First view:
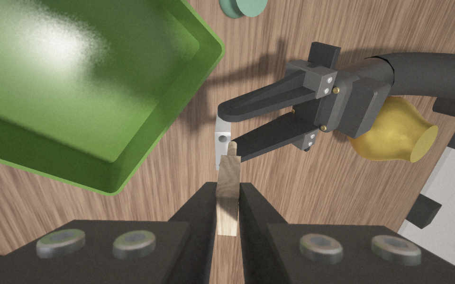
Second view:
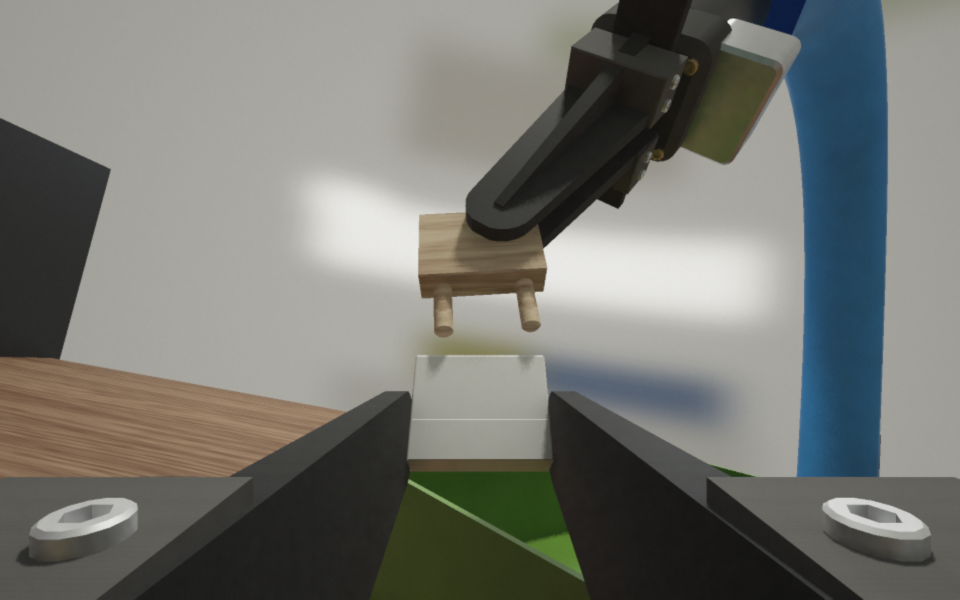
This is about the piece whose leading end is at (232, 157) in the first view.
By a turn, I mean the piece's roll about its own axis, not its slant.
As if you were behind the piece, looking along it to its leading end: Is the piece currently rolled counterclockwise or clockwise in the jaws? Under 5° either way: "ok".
ok
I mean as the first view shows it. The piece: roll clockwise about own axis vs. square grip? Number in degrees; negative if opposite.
0
